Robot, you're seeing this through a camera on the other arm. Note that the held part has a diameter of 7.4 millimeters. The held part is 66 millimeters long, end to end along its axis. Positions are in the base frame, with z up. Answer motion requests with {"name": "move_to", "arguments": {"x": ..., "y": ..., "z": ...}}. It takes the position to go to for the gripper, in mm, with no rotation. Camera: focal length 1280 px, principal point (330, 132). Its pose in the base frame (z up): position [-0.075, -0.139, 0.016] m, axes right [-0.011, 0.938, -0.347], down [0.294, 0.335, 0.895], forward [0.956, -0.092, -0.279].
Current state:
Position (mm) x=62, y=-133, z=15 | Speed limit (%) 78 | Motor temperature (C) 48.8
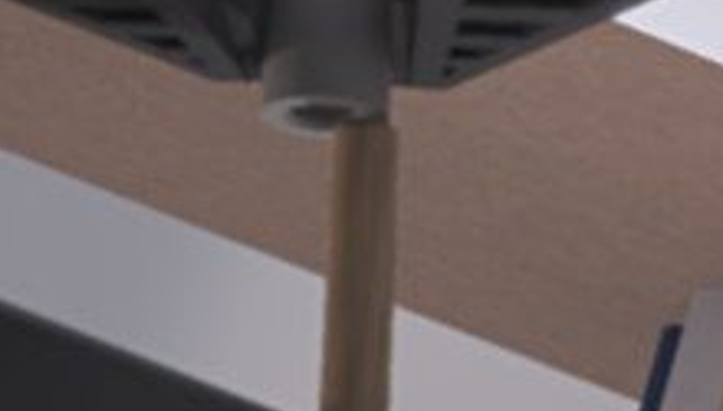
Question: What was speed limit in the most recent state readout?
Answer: 78%
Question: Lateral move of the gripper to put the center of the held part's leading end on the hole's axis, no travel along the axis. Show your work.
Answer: Now at x=62, y=-133, z=15
Move by x=0, y=-5, z=1
x: 62 + 0 = 62
y: -133 - 5 = -138
z: 15 + 1 = 16
So: {"name": "move_to", "arguments": {"x": 62, "y": -138, "z": 16}}
